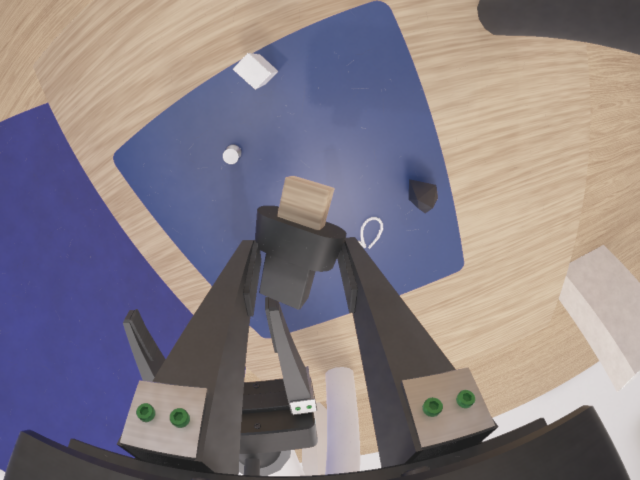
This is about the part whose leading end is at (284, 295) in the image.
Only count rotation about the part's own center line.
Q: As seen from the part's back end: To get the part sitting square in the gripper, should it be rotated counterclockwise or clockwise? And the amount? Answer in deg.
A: counterclockwise, 23 degrees
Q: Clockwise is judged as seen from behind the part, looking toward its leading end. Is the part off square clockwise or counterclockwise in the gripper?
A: clockwise
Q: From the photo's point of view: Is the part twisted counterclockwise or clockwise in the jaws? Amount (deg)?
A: clockwise, 23 degrees
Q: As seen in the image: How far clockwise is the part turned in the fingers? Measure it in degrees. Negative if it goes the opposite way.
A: 23
